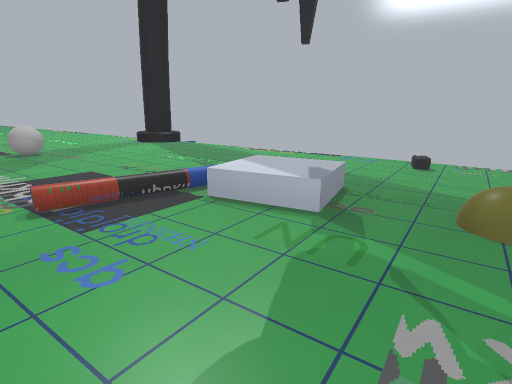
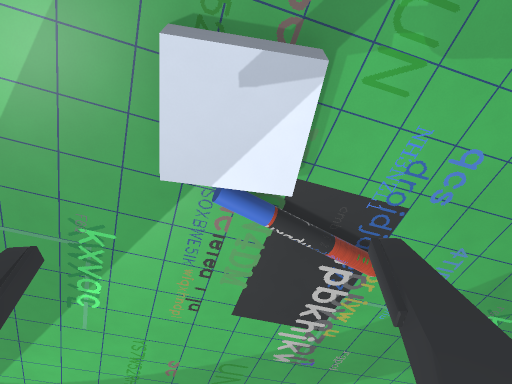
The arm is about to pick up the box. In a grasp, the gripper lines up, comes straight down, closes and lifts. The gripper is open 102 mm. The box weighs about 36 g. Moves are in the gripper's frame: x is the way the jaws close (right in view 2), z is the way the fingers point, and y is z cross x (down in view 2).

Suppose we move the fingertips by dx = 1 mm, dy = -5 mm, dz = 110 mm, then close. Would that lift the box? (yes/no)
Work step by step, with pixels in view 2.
Open fingertips: [135, 100] and [320, 95]
Their height above the table: 9 mm
Way in: clear.
The fingers overlap it by 11 mm from their tips.
Width at the pads: 82 mm
Once gripped, the pads press on it about 10° from head-on.
Weight: about 36 g
Center of mass: [236, 118], 12 mm horizontally from the middle of where it's gripped
The pads can hold that.
Answer: yes

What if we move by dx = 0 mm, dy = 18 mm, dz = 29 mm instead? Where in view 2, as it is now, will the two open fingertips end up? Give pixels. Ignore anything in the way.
[92, 231] and [343, 225]

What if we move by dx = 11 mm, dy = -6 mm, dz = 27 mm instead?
[99, 186] and [382, 178]

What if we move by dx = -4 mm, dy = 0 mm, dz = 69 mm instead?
[104, 145] and [322, 139]
